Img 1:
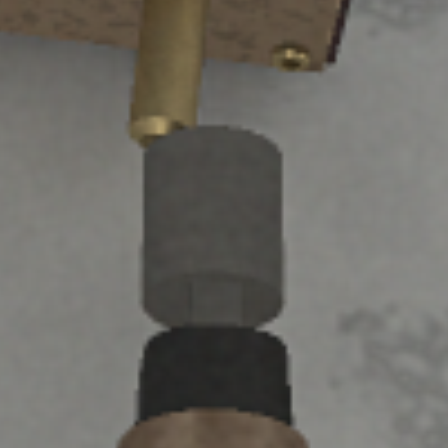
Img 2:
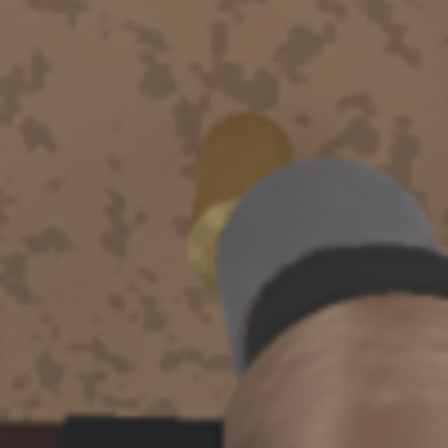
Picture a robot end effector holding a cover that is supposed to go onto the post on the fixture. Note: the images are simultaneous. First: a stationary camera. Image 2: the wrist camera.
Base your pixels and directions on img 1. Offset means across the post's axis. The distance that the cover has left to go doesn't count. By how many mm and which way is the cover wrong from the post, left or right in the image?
8 mm right
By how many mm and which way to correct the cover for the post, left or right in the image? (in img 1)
8 mm left
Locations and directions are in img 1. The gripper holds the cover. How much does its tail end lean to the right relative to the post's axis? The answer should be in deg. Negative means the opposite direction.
+6
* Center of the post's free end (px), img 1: (160, 143)
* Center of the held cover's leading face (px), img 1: (212, 158)
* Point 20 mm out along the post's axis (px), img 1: (145, 268)
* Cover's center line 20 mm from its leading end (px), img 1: (212, 283)
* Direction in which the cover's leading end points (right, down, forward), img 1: [0.06, -0.88, 0.47]
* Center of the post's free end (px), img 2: (240, 255)
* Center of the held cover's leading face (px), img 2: (325, 262)
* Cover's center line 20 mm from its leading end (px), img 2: (350, 339)
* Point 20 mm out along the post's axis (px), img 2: (235, 335)
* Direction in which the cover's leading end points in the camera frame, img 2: [-0.17, -0.35, 0.92]
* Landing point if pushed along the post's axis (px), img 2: (324, 258)
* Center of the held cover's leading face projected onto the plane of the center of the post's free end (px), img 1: (213, 151)
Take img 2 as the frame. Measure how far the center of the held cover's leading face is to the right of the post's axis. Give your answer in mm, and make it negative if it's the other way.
+8
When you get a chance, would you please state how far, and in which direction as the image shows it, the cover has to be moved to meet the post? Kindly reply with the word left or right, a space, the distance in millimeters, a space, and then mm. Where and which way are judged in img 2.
left 8 mm
